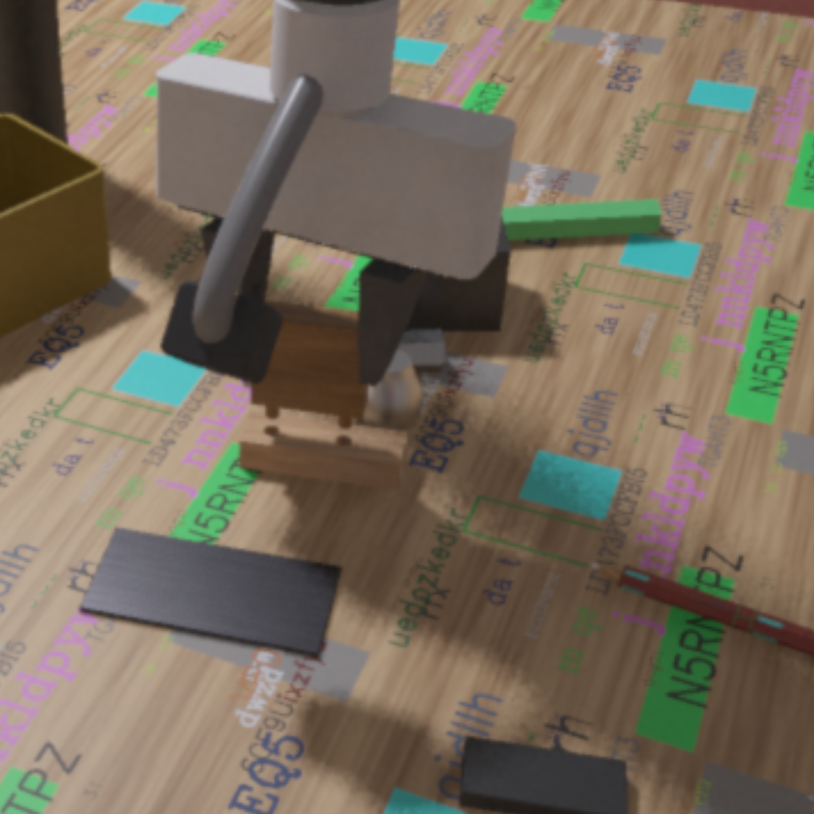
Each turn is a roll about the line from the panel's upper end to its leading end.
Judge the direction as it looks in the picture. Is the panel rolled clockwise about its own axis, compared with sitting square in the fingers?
no

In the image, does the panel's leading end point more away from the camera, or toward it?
away

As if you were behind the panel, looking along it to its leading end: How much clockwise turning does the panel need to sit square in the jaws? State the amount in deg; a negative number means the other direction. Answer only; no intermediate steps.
15
